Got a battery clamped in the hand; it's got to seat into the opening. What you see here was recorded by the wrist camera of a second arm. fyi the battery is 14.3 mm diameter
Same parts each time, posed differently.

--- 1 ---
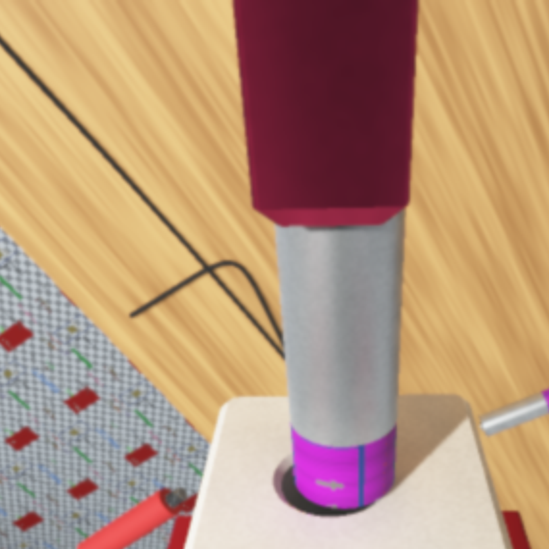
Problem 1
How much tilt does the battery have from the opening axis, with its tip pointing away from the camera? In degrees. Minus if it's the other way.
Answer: 0

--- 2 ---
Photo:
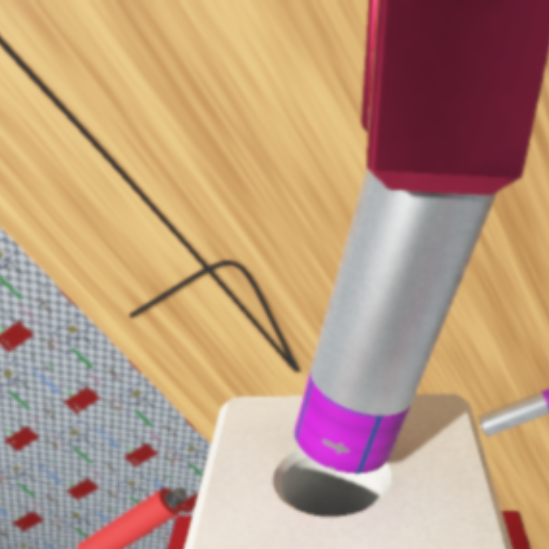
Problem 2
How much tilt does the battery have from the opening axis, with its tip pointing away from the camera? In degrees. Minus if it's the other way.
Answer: 2

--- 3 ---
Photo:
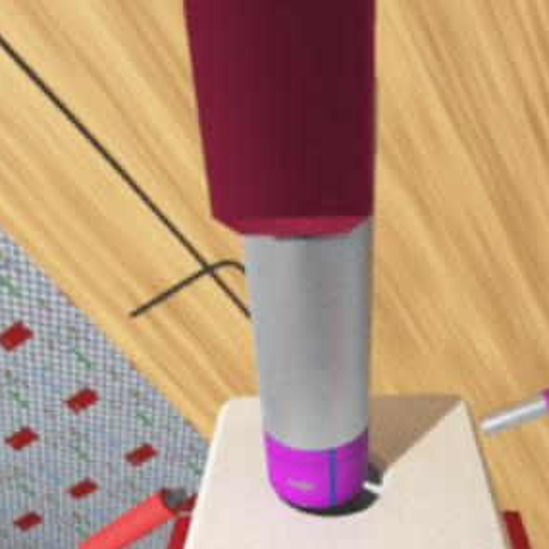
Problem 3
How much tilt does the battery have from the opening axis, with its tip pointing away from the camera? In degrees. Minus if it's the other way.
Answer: 4

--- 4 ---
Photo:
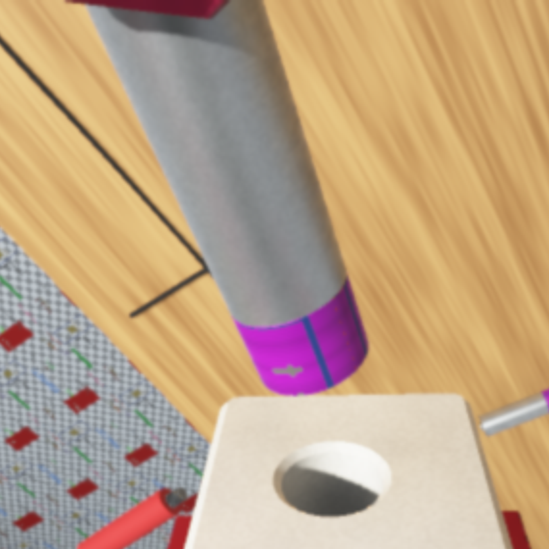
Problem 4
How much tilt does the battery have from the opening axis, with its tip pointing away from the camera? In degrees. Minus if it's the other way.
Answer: 7

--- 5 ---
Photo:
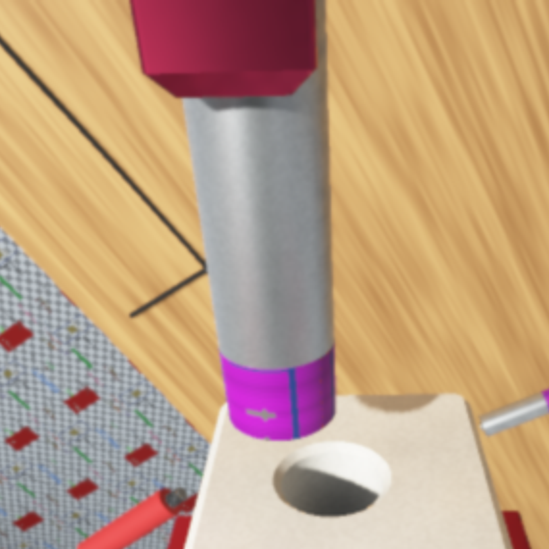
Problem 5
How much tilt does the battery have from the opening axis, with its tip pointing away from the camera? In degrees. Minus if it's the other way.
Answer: 0

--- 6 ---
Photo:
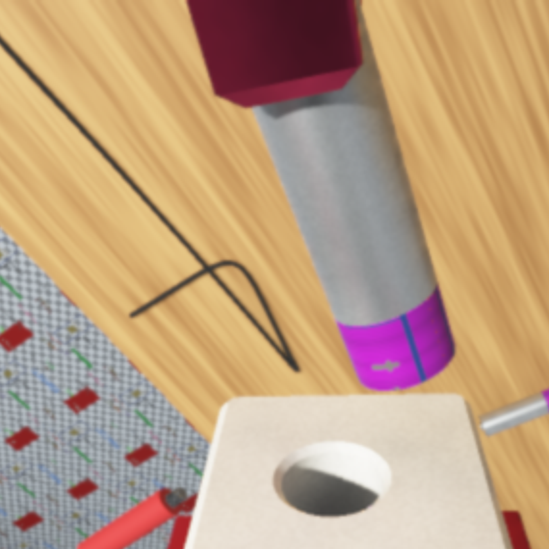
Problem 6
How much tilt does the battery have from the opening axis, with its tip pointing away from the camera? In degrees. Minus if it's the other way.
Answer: 1

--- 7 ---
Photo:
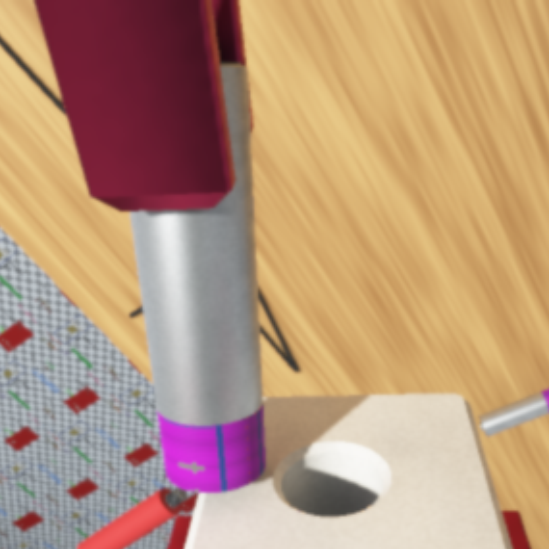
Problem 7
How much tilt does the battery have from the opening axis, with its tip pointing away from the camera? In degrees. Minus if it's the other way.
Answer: -7

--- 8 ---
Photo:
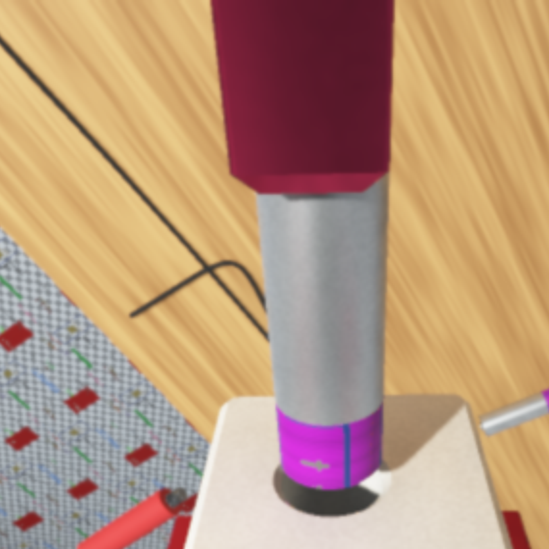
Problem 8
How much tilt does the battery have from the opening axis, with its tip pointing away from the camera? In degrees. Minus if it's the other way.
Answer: 0
